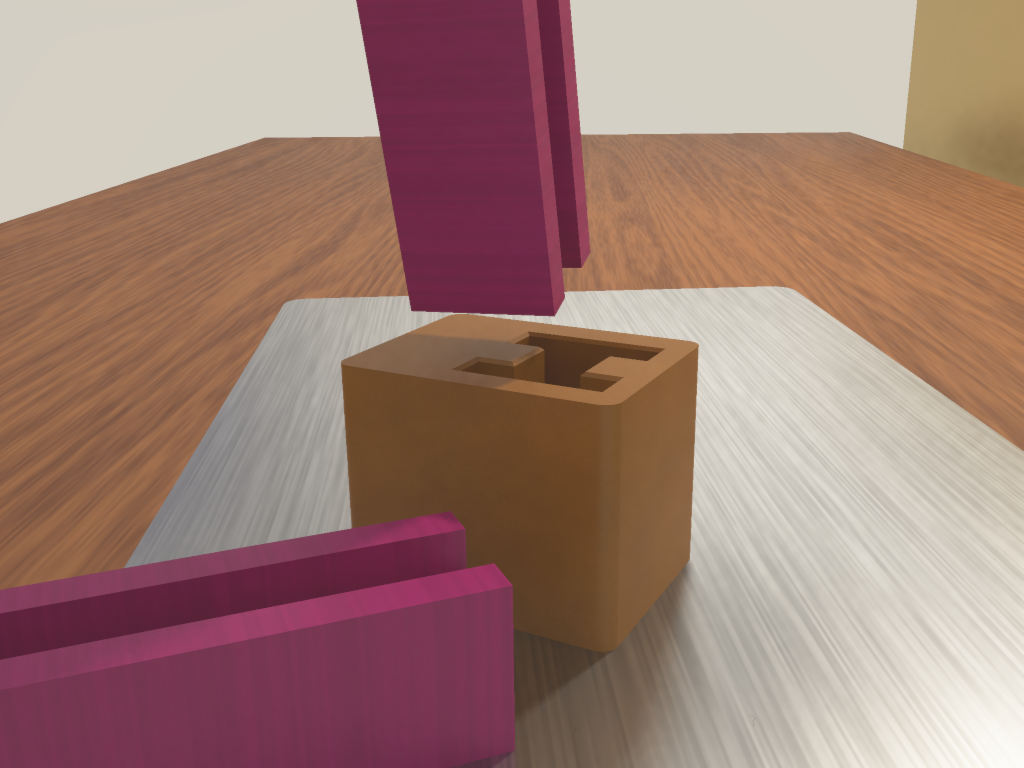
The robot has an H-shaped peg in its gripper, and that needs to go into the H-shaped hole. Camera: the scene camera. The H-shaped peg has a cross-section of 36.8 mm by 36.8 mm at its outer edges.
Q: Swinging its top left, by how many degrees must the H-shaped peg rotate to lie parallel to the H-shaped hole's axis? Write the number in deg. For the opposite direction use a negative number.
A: -5
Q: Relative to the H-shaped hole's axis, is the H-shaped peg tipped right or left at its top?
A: left
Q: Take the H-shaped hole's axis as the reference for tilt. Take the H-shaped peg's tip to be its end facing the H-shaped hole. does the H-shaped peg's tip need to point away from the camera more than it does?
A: no
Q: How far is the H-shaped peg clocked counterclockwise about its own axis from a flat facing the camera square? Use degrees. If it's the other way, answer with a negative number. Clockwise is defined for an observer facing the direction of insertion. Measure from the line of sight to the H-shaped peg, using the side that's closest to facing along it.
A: -20
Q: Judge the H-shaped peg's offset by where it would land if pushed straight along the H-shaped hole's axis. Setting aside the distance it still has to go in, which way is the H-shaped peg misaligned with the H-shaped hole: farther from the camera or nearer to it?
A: Farther
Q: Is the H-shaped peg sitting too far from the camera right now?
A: Yes
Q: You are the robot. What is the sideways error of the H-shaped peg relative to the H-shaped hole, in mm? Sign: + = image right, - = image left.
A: -14.3 mm
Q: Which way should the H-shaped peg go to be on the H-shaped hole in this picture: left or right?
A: right
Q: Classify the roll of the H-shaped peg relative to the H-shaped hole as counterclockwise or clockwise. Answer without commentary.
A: counterclockwise
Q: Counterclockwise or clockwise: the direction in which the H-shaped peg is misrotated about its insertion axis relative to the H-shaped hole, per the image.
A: counterclockwise
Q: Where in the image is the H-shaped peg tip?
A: (503, 280)
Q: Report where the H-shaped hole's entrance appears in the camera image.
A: (561, 358)
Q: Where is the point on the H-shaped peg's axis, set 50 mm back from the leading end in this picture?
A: (479, 85)
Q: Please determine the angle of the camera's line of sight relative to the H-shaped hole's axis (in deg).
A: 74 deg
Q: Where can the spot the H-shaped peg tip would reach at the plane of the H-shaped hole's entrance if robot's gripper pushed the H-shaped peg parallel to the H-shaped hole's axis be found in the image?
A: (504, 342)
